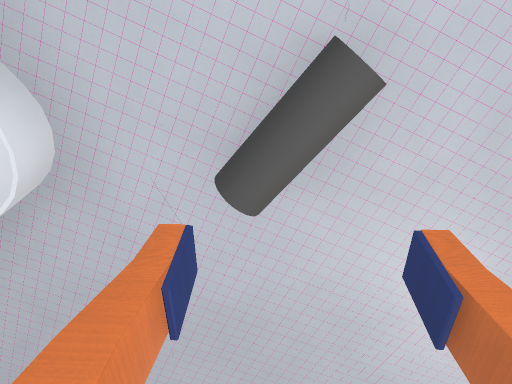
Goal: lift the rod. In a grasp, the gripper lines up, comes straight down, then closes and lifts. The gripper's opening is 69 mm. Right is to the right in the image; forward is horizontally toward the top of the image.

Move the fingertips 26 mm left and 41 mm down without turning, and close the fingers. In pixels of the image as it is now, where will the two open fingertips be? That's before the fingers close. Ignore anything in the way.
(155, 189) and (314, 192)

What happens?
The fingers miss it, and close on air.

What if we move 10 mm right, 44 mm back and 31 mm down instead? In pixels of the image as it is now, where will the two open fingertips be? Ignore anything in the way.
(237, 282) and (386, 287)

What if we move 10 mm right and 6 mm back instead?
(226, 264) and (434, 269)
